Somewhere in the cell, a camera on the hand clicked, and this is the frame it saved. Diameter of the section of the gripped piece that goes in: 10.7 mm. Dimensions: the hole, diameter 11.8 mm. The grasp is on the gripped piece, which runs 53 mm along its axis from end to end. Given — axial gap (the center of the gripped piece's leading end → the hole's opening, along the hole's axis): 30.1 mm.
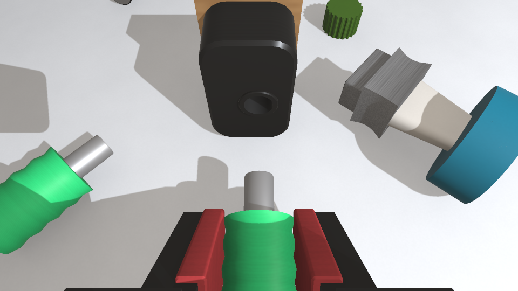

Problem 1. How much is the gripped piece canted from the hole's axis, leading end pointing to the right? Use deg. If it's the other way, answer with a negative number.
-0.1
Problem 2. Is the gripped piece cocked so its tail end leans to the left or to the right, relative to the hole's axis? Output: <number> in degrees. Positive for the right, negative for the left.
0.1
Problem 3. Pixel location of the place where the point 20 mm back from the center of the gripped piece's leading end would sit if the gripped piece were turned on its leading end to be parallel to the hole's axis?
[258, 230]
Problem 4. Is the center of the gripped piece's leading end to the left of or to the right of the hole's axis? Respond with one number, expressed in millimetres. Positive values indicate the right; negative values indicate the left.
0.2
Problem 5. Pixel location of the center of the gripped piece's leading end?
[258, 176]
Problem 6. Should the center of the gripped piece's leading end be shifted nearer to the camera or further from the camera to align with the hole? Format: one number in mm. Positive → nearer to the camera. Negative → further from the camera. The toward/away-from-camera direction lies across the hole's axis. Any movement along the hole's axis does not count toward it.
3.3
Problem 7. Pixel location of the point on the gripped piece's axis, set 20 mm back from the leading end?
[258, 231]
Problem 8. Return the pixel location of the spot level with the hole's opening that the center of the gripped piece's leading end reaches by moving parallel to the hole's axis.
[259, 110]
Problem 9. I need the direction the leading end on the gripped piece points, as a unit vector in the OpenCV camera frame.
[0.00, -0.88, 0.47]
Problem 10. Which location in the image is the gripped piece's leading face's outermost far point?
[258, 181]
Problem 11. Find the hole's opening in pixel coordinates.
[258, 105]
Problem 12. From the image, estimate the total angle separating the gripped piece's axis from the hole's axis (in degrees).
3.2°
